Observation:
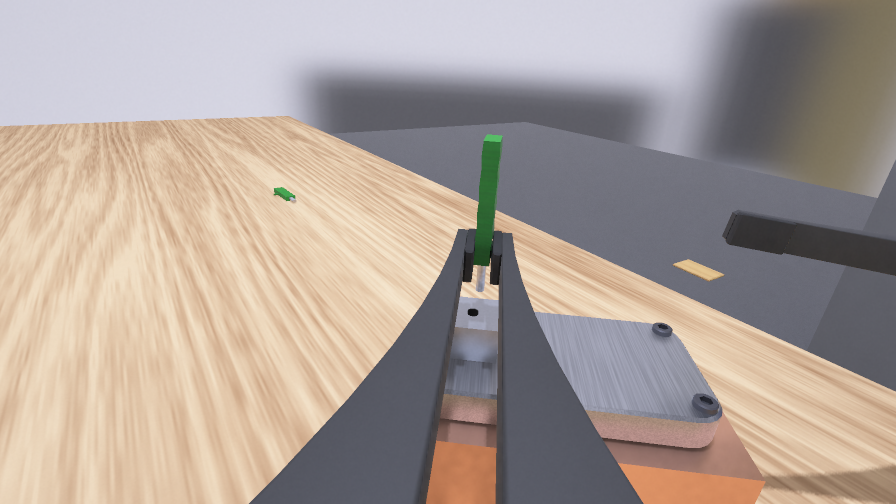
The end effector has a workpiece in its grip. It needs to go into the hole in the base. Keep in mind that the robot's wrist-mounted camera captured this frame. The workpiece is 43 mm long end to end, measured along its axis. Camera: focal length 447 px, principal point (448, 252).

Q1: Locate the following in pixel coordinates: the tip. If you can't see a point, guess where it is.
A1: (480, 289)
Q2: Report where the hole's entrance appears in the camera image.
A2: (473, 312)
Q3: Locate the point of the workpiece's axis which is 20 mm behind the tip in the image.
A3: (485, 225)
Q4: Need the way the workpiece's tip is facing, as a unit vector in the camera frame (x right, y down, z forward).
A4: [-0.05, 0.90, 0.43]
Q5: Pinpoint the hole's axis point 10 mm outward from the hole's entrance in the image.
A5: (475, 282)
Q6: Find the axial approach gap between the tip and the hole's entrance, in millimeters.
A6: 7
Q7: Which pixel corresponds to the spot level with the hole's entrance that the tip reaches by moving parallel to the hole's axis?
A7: (478, 310)
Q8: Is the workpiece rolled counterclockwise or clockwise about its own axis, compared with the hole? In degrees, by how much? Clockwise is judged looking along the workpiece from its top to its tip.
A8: Can't tell exactly from this view: probably between 19° clockwise and 17° counterclockwise. I'd look again from closer, or from another side.
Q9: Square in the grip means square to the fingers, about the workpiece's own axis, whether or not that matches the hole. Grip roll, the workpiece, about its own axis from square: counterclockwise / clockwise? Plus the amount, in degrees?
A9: Can't tell exactly from this view: somewhere between 30° clockwise and 6° counterclockwise. A closer look or another angle would help.
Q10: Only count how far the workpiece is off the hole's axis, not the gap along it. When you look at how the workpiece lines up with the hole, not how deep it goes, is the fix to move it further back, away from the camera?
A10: No
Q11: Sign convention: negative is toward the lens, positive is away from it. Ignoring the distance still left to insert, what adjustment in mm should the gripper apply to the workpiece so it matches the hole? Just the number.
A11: -1
